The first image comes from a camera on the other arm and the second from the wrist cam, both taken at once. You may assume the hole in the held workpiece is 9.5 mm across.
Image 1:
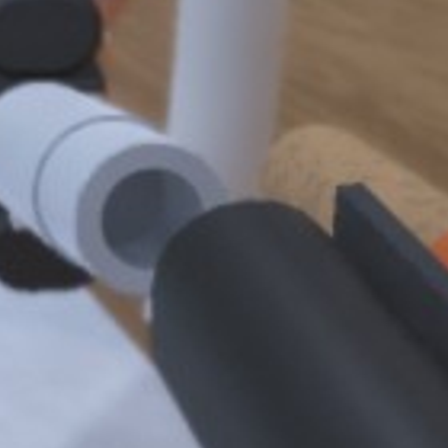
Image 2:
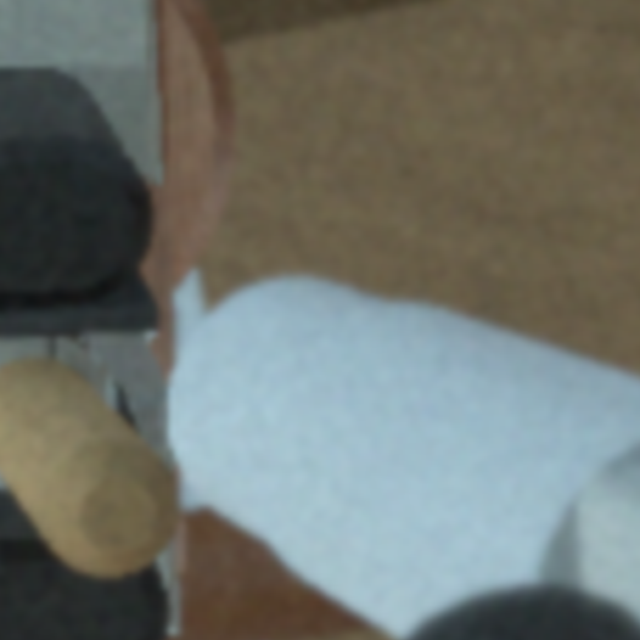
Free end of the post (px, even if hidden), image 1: [304, 169]
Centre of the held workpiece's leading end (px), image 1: [152, 219]
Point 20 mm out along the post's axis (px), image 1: [220, 107]
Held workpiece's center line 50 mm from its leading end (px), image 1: [26, 139]
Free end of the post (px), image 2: [118, 516]
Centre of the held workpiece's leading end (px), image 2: [288, 403]
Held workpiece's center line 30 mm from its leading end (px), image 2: [556, 532]
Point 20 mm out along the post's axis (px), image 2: [198, 613]
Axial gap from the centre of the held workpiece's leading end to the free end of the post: 11 mm
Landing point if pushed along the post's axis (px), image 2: [235, 362]
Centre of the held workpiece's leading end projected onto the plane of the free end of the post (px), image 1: [194, 264]

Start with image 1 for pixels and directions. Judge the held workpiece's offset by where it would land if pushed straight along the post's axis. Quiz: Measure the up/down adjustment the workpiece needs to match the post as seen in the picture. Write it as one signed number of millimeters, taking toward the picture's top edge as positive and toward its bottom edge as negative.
+8 mm

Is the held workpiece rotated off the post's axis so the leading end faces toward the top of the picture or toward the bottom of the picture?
Up

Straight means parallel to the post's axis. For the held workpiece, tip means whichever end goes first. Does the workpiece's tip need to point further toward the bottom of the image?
Yes

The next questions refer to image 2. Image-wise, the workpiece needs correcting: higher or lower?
Lower
